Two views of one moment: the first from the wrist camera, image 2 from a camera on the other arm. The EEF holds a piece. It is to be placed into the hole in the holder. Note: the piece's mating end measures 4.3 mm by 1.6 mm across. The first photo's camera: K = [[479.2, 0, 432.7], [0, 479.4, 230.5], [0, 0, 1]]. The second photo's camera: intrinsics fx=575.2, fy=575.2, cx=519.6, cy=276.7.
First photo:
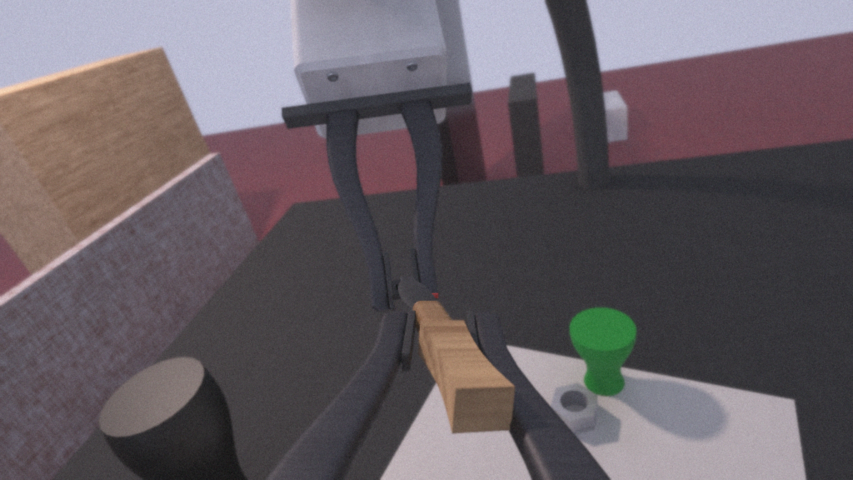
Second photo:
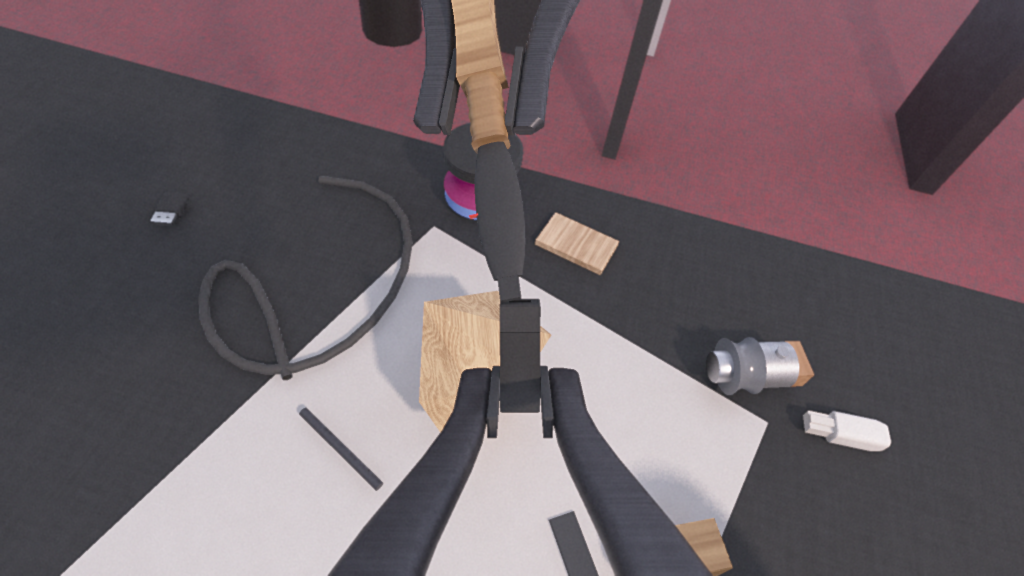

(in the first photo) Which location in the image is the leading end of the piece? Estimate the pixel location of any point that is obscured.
(406, 278)
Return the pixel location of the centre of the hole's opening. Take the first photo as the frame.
(402, 286)
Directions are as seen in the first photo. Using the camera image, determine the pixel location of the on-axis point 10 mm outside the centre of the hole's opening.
(400, 278)
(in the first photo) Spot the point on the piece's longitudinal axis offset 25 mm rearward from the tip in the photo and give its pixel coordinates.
(419, 300)
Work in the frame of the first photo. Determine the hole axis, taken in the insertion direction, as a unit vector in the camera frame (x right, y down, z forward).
[0.00, 0.36, 0.93]
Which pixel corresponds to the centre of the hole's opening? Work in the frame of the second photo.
(520, 301)
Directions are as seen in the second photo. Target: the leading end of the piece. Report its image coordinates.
(510, 299)
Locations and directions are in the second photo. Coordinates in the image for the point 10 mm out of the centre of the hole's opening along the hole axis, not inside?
(520, 254)
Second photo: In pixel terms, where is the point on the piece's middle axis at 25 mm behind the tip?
(497, 191)
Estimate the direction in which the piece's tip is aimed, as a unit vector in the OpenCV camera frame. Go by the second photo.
[0.13, 0.94, -0.33]
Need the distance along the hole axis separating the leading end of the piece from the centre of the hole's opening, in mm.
1.0
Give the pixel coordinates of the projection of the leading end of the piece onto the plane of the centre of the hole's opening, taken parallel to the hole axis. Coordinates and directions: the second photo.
(510, 304)
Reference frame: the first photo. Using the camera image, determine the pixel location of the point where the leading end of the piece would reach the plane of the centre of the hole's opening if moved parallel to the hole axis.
(406, 279)
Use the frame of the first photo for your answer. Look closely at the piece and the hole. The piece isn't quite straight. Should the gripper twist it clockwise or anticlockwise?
anticlockwise
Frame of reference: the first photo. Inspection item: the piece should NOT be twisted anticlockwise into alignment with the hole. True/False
False
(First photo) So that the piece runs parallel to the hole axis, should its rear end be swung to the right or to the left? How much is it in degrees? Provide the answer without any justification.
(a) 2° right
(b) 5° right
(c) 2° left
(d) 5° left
d
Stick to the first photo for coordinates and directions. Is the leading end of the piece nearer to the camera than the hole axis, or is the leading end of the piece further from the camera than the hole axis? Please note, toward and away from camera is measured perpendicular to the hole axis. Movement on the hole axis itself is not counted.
further
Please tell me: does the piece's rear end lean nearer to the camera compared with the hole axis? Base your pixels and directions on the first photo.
yes
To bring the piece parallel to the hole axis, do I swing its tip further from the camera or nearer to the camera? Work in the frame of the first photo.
nearer
